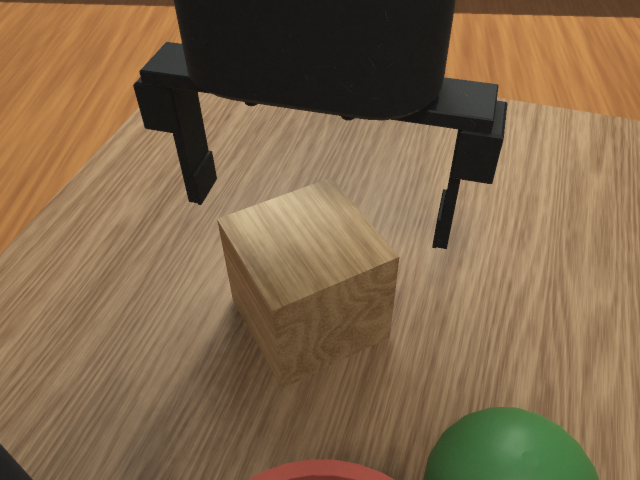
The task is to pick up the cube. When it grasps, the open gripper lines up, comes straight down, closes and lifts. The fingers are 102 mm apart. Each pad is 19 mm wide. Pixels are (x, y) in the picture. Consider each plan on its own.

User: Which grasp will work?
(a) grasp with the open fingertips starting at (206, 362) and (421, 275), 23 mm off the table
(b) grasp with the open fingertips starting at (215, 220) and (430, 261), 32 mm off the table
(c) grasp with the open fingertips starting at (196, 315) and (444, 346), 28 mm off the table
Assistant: (a)

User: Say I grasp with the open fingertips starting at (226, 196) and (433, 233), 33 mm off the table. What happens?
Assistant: It slips out as the fingers close.

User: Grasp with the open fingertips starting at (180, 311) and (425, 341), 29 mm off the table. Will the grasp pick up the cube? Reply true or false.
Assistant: false

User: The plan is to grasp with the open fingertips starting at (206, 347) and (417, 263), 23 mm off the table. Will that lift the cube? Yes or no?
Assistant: Yes

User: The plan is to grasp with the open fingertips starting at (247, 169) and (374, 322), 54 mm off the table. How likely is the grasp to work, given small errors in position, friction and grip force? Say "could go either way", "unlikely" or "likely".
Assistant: could go either way

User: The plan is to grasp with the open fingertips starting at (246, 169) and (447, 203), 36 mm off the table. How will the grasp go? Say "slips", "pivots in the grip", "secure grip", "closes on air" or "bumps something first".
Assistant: closes on air

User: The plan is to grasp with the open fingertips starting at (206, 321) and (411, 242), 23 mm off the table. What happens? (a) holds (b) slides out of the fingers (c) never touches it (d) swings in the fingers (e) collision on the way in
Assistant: a

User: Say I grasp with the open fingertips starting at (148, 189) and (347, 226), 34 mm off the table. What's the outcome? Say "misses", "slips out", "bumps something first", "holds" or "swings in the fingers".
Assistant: bumps something first

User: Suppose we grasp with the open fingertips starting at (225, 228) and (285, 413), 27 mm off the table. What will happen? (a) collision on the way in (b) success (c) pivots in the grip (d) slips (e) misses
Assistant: b

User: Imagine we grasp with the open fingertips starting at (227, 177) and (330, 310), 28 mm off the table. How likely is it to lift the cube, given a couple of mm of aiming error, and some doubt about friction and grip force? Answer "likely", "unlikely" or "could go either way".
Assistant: unlikely
